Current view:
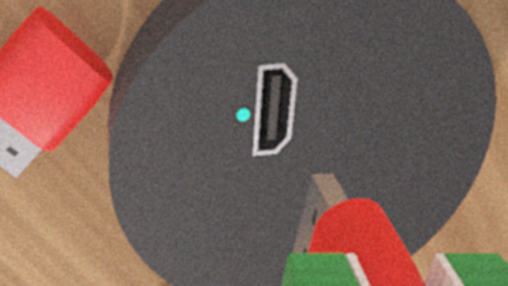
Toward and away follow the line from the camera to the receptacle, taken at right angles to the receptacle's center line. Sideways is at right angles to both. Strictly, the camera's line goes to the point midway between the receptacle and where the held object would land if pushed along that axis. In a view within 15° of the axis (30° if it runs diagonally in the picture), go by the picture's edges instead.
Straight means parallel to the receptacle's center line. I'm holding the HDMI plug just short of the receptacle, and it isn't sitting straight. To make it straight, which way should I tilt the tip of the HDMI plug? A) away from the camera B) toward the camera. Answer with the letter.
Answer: A
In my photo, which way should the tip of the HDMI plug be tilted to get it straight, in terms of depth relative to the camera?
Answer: Away from the camera
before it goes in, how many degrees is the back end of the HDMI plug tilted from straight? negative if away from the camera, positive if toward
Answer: -4°
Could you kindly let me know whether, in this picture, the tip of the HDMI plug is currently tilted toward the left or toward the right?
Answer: The tip is tilted toward the left.
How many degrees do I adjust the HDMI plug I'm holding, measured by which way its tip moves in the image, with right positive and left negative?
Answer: 3°
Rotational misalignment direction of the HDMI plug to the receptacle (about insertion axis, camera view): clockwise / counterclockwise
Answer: clockwise
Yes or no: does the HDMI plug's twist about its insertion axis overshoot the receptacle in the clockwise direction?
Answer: Yes
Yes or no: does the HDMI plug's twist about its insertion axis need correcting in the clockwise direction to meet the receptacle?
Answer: No
